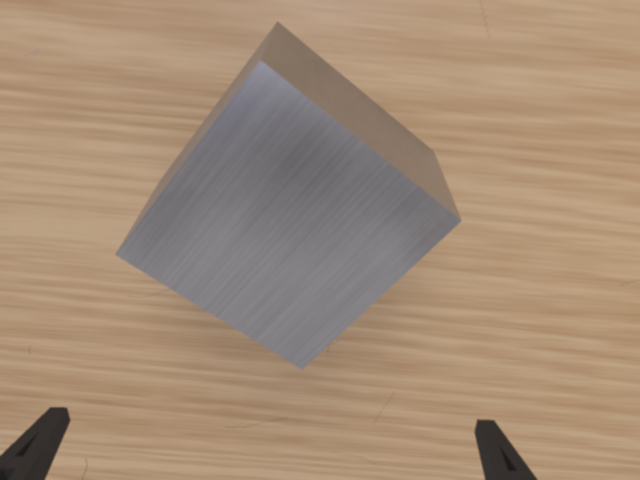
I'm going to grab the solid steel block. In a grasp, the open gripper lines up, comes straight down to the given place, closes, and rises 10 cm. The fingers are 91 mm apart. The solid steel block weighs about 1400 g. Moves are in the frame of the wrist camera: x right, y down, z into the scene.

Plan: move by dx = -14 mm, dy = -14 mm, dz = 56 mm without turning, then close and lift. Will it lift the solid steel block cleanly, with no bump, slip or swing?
No
